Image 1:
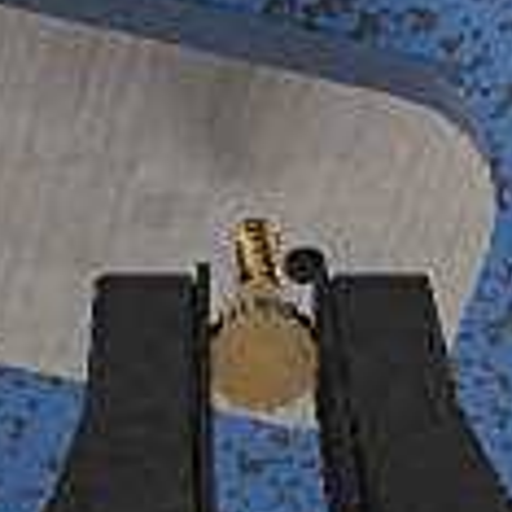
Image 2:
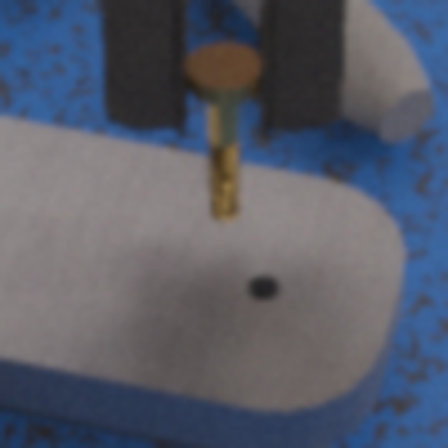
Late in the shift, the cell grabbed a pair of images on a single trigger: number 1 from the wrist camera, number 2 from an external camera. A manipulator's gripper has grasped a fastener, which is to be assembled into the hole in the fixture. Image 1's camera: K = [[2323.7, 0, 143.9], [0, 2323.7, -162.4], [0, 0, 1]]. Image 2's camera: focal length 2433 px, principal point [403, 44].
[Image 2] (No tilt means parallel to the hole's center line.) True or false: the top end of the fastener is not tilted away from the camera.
False
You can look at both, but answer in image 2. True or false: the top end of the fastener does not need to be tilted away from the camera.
True
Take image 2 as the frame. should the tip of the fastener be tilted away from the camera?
yes
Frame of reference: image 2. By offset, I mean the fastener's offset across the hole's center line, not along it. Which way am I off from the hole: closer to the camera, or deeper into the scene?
Deeper into the scene.
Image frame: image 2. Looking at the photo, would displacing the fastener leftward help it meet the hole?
No
